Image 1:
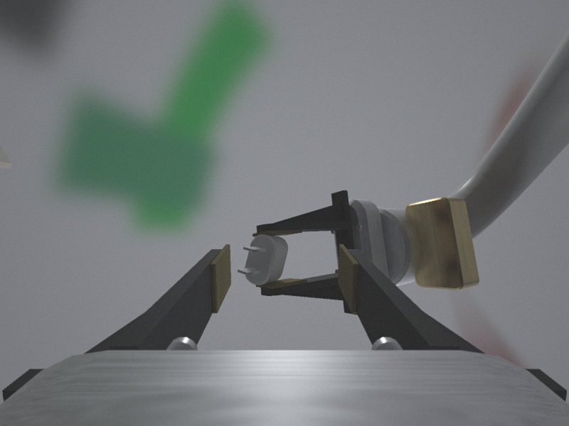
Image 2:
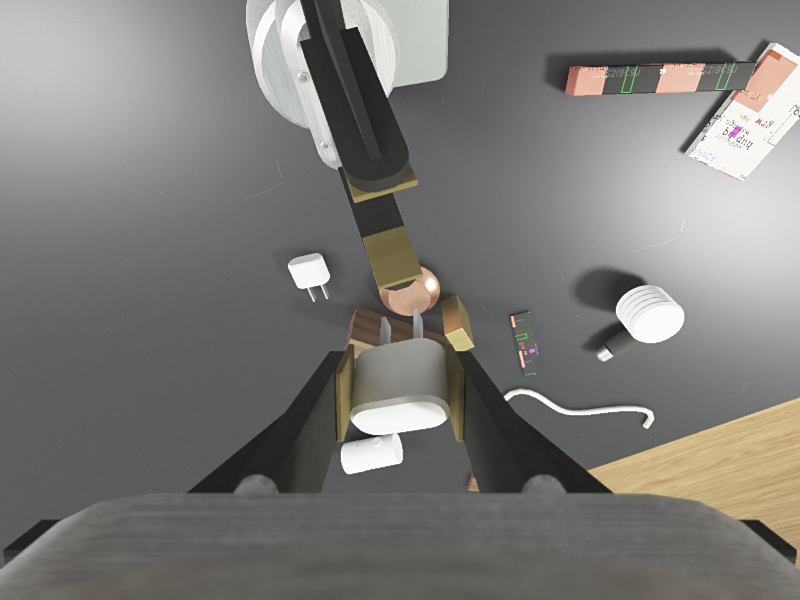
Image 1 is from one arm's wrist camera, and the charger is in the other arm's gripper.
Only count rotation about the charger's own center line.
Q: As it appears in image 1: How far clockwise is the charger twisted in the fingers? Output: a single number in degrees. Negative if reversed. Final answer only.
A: 20
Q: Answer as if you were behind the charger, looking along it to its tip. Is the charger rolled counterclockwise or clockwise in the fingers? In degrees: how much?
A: 20 degrees counterclockwise
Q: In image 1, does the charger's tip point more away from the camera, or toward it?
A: toward
